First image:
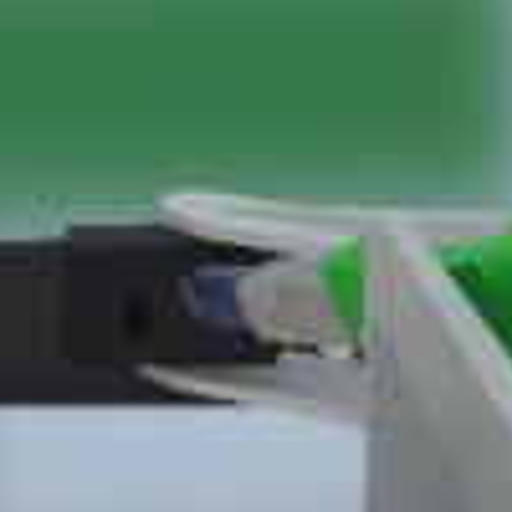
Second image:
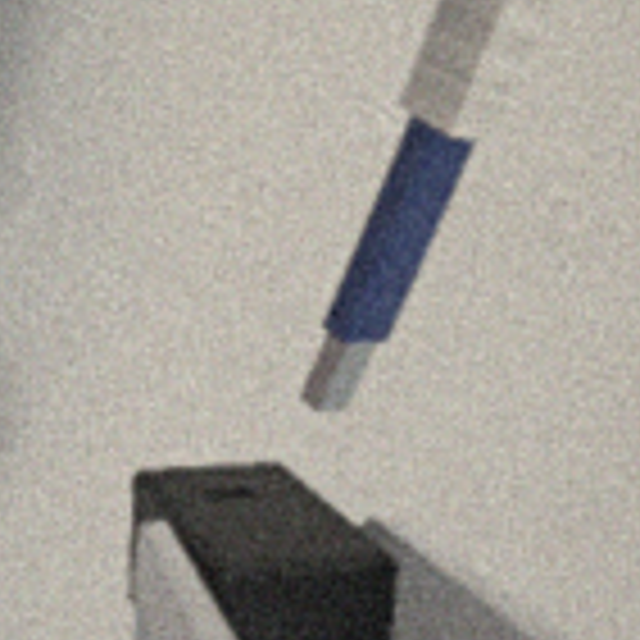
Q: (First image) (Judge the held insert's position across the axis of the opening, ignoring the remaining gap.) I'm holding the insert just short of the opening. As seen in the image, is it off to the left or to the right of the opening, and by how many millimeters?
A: To the right, 7.8 mm

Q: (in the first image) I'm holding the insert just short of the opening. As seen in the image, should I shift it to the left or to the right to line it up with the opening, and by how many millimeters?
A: To the left, 7.8 mm

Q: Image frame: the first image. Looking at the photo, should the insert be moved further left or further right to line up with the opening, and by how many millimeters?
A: Further left, 7.8 mm

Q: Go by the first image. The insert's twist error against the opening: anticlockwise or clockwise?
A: The twist error is anticlockwise.

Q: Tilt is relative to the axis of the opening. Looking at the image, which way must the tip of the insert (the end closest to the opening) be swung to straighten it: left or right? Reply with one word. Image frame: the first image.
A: right

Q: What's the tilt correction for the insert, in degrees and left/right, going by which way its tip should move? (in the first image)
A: 16.3° right

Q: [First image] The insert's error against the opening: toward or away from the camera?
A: Toward

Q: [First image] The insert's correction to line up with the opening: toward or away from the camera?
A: Away

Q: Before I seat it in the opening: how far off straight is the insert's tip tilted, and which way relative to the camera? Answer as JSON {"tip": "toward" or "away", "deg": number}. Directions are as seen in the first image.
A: {"tip": "away", "deg": 14.6}

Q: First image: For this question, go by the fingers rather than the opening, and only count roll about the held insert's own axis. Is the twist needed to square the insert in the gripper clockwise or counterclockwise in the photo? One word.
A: clockwise

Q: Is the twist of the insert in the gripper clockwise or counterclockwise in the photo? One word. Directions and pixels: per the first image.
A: counterclockwise
